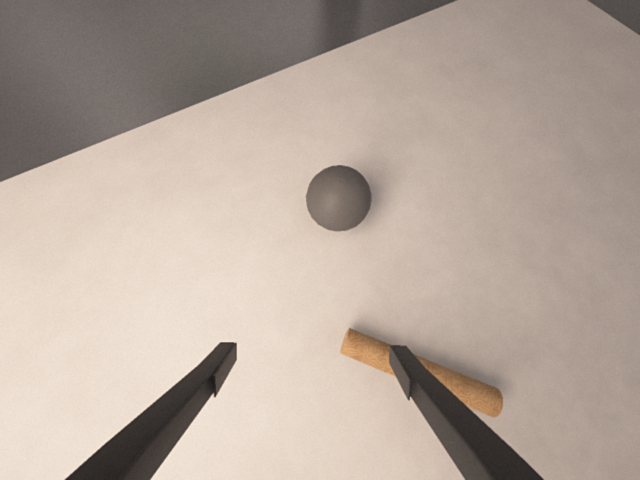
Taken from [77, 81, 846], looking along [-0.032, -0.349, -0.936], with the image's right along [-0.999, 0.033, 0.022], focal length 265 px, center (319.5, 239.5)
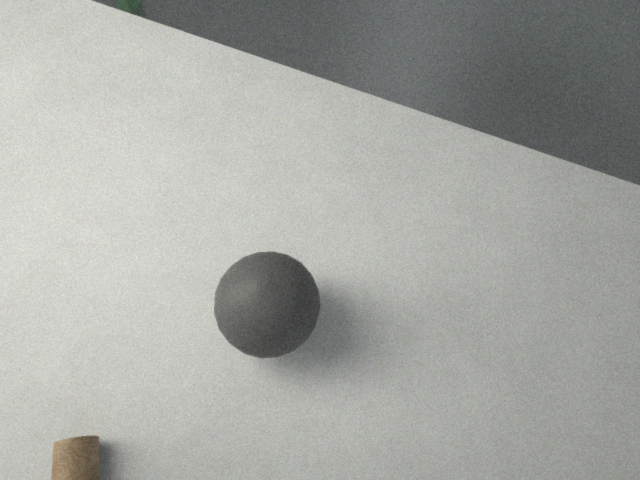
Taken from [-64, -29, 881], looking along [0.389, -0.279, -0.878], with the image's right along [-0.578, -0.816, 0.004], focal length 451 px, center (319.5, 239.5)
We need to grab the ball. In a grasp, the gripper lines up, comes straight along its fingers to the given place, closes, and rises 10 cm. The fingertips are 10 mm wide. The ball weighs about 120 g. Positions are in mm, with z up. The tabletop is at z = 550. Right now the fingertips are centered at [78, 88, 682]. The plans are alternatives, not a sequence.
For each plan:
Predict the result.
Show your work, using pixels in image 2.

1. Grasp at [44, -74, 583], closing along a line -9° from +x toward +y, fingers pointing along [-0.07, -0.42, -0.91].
Open fingertips: [258, 250] and [308, 356]
Their height above the table: 33 mm
Way in: clear.
The fingers overlap it by 43 mm from their tips.
Width at the pads: 71 mm
Once gripped, the pads press on it head-on.
Weight: about 120 g
Center of mass: [267, 303]
The pads can hold that.
Answer: It's held firmly, and lifts cleanly.

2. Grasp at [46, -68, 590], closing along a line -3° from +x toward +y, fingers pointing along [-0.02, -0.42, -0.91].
Open fingertips: [242, 250] and [304, 351]
Their height above the table: 40 mm
Way in: clear.
The fingers overlap it by 34 mm from their tips.
Width at the pads: 72 mm
Once gripped, the pads press on it about 15° from head-on.
Weight: about 120 g
Center of mass: [267, 303]
The pads can hold that.
Answer: It's held firmly, and lifts cleanly.
